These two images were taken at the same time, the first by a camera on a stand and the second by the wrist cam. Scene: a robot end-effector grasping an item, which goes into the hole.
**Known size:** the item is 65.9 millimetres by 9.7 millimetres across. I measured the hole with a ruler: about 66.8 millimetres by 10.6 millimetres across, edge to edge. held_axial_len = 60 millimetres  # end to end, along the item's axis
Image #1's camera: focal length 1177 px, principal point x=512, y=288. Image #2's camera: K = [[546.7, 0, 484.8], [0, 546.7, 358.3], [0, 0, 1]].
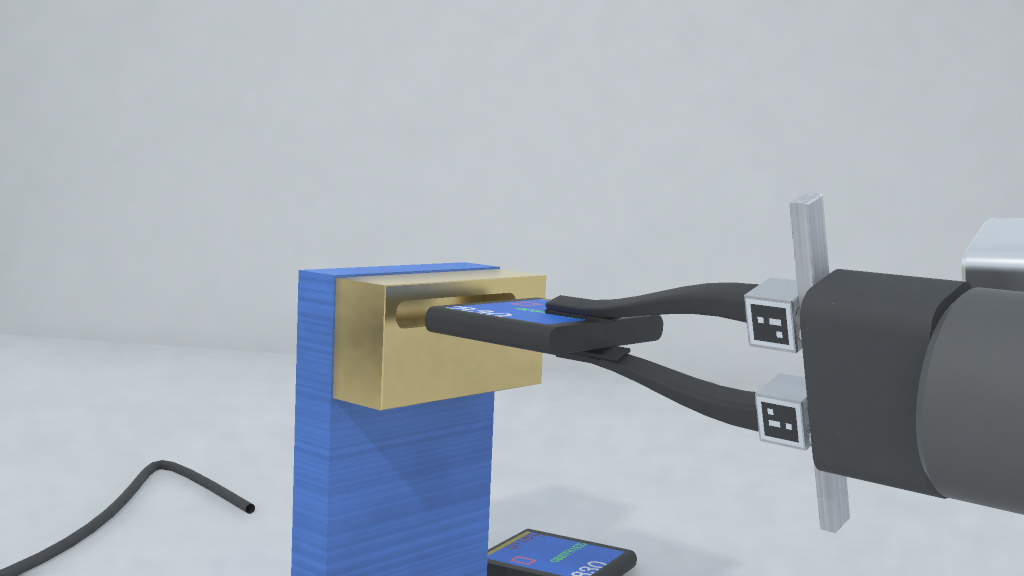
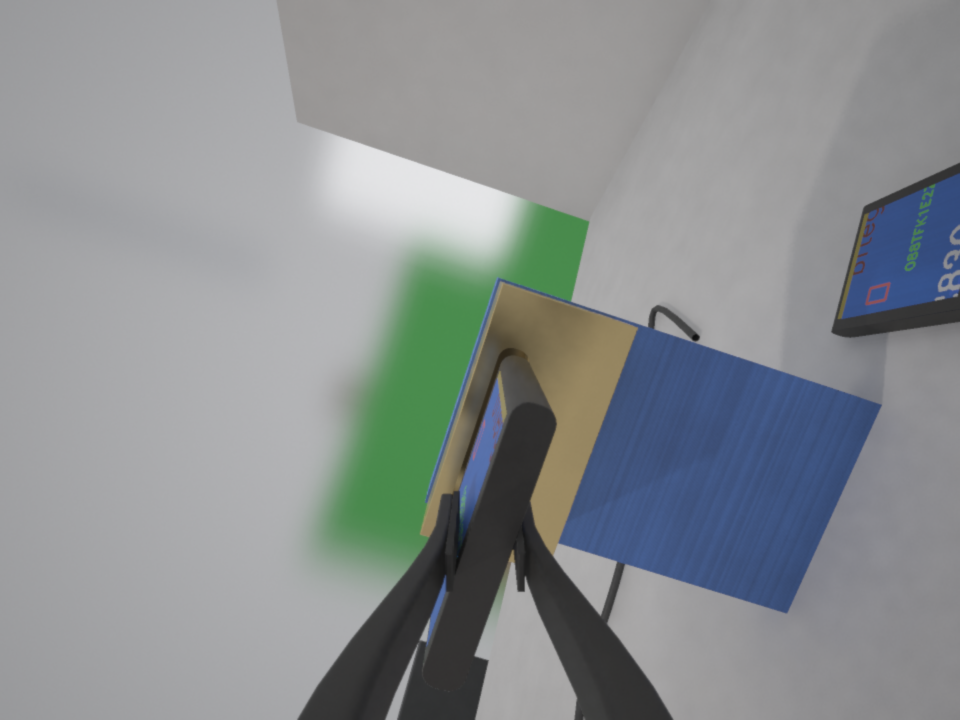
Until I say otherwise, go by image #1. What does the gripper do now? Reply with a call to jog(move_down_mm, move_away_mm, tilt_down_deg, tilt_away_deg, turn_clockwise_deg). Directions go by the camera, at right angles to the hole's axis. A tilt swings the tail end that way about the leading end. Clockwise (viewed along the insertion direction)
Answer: jog(0.2, -0.2, 0, 0, 0)
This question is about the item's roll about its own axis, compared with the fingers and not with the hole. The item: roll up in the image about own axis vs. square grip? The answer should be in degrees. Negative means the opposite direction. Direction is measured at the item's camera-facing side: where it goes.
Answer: 18
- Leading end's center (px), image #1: x=486, y=313
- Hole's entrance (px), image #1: x=459, y=309
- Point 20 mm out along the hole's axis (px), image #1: x=496, y=315
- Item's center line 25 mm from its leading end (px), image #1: x=535, y=321
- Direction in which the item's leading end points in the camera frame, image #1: [-0.74, -0.10, 0.67]
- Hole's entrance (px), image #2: x=486, y=441
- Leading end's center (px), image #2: x=486, y=455
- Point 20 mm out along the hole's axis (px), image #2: x=486, y=462
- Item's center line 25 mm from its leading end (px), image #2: x=486, y=487
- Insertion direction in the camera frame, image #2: [0.00, -0.16, 0.99]
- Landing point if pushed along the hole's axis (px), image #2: x=485, y=441
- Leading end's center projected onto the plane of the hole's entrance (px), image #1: x=459, y=309
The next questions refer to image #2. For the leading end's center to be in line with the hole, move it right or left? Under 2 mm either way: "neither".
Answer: neither
